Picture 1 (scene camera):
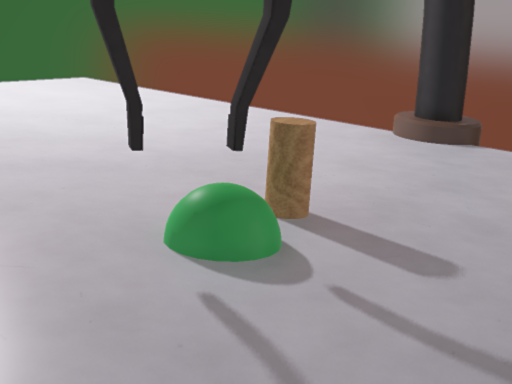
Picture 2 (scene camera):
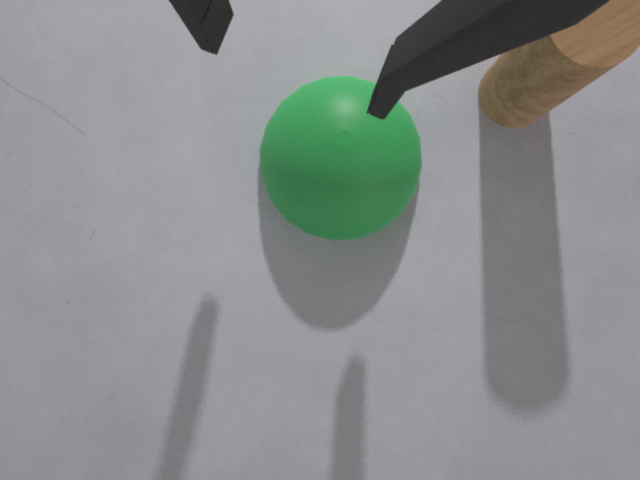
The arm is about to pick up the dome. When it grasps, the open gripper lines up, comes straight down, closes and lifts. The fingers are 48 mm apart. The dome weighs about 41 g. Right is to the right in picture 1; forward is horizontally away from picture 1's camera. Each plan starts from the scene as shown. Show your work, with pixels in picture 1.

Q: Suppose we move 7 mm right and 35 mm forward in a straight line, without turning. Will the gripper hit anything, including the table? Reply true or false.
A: Path of the gripper's tip: [186, 148] to [204, 137]
Height above the table: 49 mm to 49 mm
Nothing is in the way.
Answer: false

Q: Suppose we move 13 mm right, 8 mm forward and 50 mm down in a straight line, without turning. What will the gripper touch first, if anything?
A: Path of the gripper's tip: [186, 148] to [207, 234]
Height above the table: 49 mm to -1 mm
After 21 mm, a finger hits the dome at [241, 186].
Answer: The dome
